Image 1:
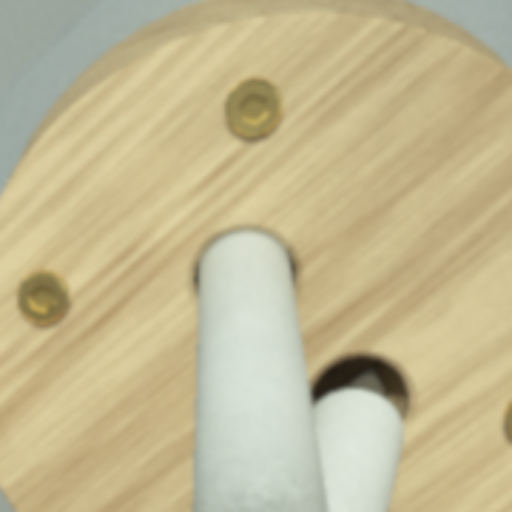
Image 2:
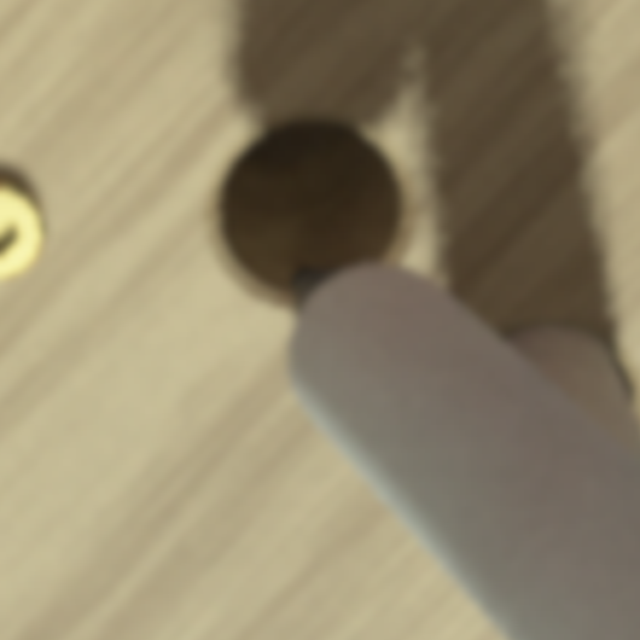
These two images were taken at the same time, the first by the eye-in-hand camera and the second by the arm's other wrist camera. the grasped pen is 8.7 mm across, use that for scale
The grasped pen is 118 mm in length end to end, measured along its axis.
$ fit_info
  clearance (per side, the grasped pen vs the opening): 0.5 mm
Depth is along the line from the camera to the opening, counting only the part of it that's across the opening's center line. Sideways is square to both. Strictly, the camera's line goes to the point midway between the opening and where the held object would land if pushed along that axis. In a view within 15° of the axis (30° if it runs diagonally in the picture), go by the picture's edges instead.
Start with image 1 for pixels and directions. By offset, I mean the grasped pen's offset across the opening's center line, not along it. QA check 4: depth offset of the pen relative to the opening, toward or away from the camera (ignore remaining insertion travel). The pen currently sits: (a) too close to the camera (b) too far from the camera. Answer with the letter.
a

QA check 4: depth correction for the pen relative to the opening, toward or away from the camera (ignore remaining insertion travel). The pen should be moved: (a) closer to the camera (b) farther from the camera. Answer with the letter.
b

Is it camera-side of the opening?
Yes.

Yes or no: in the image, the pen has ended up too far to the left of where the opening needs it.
No

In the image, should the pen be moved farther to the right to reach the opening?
No

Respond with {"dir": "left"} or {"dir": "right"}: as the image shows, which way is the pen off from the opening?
{"dir": "right"}

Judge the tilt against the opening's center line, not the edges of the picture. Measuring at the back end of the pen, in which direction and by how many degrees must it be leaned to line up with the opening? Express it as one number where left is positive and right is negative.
-11°

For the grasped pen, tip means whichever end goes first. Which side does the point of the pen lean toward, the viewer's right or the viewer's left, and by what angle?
The viewer's right, 11°
